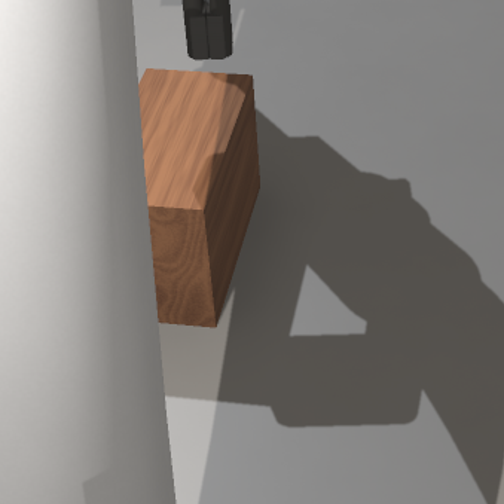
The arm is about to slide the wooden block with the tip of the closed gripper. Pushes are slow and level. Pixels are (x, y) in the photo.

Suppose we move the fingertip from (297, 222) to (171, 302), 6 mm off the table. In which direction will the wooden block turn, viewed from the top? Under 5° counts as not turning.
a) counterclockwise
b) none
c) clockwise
c
